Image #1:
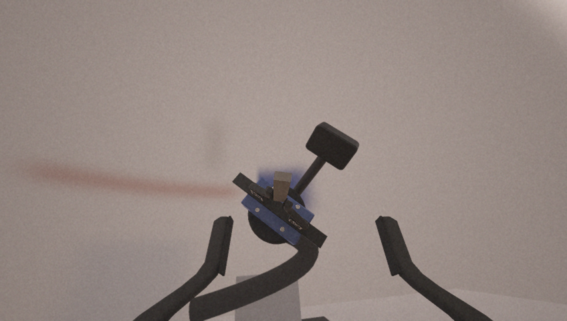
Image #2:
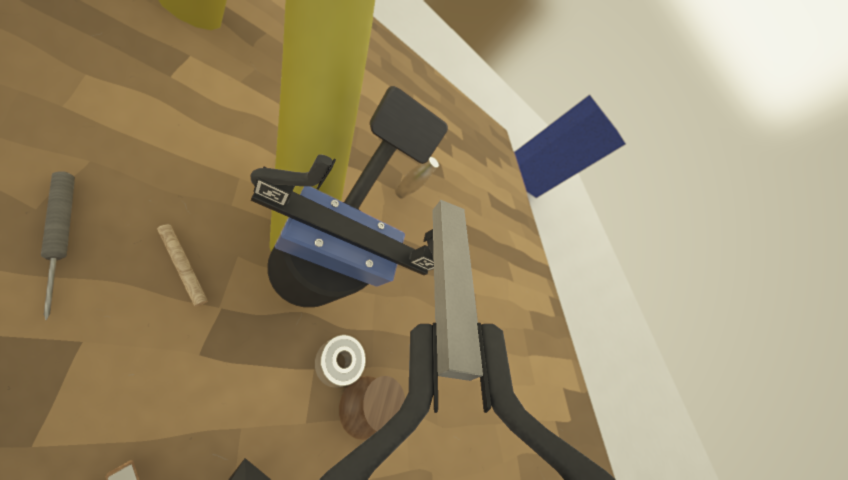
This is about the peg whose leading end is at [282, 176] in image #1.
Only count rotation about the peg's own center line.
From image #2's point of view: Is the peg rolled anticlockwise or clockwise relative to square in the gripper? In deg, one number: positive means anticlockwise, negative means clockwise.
-28
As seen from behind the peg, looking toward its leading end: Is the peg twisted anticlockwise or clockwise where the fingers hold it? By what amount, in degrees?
clockwise, 28°
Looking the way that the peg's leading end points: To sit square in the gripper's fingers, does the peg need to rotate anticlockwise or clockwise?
anticlockwise
